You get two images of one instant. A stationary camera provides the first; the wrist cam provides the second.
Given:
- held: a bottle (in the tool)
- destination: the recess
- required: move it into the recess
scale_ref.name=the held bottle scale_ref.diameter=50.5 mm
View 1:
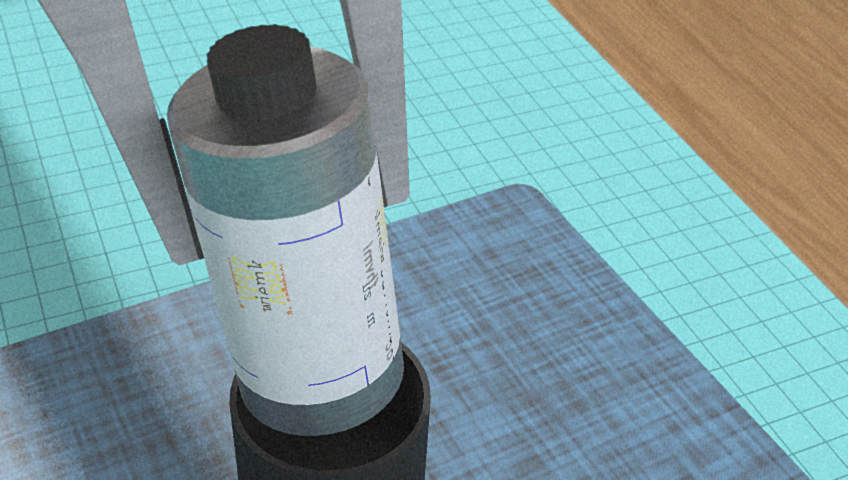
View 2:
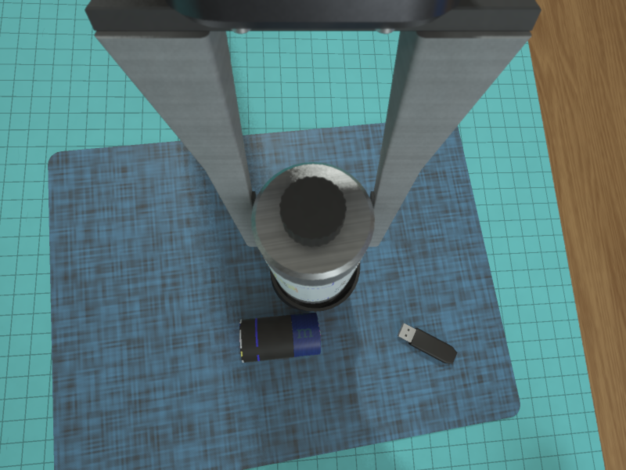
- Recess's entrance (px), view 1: [330, 393]
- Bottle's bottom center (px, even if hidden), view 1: [322, 376]
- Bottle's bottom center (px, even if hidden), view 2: [313, 265]
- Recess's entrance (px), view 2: [315, 264]
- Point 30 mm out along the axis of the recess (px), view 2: [320, 259]
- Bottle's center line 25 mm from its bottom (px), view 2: [313, 257]
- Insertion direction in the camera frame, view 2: [-0.10, 0.19, 0.98]
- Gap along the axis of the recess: 0.0108 m
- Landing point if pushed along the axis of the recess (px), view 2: [311, 267]
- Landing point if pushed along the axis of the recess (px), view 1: [323, 398]
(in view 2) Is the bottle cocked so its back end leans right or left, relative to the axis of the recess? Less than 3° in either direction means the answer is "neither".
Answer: Left
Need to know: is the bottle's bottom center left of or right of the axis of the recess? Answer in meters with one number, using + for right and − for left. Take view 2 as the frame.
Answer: -0.0028
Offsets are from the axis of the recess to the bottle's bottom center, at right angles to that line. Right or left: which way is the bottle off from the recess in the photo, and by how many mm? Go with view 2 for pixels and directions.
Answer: Left, 2.8 mm
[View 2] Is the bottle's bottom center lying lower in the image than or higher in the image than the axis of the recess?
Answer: Lower
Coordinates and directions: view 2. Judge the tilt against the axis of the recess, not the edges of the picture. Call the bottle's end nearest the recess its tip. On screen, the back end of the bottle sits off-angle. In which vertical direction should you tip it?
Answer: Down
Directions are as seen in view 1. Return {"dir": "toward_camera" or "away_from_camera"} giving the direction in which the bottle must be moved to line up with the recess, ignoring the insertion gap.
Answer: {"dir": "away_from_camera"}
